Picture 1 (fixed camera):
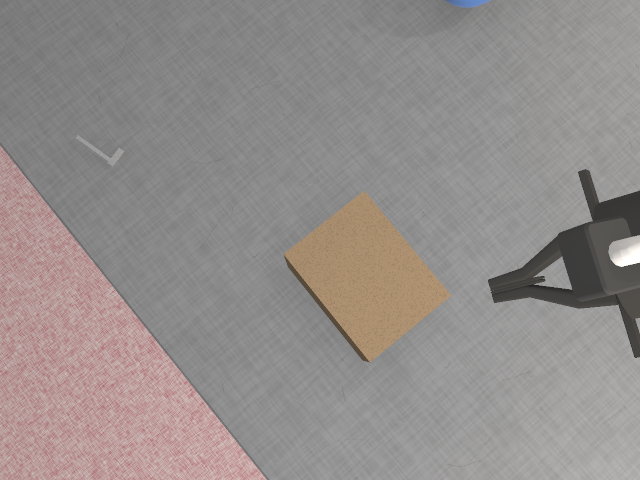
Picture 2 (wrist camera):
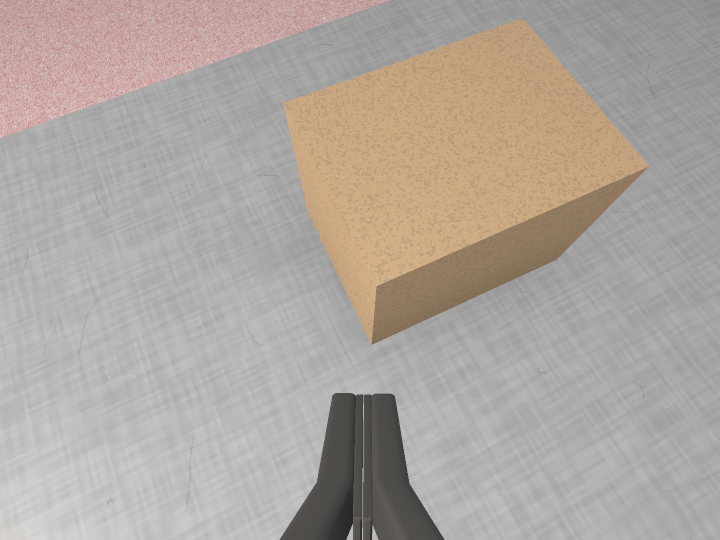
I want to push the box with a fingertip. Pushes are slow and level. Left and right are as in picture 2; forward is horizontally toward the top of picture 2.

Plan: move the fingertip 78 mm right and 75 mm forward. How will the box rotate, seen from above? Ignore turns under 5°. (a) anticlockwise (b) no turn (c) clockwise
a

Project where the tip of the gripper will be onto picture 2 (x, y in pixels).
(580, 197)
